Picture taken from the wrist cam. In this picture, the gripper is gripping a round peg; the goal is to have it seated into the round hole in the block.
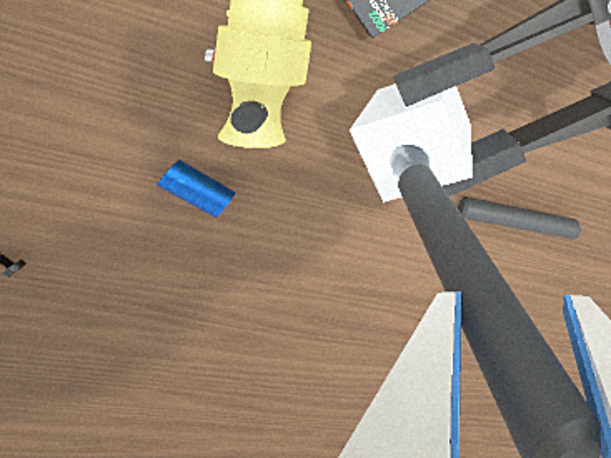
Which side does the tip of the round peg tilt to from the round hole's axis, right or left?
Left
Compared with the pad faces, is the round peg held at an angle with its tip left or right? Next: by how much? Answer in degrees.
Left, 24°
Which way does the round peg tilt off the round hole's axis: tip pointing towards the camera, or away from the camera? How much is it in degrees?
Away, 8°
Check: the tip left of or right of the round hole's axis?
Right
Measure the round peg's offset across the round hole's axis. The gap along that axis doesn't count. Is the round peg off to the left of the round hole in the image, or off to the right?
It's off to the right.
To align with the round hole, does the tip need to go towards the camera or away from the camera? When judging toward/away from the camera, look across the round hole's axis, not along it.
Towards
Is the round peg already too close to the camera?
No
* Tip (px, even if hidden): (414, 178)
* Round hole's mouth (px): (409, 163)
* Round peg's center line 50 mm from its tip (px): (474, 286)
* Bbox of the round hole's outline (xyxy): [389, 144, 429, 180]
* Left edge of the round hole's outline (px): (389, 157)
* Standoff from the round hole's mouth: 4.3 mm
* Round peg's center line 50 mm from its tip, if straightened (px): (384, 301)
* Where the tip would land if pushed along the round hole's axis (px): (416, 172)
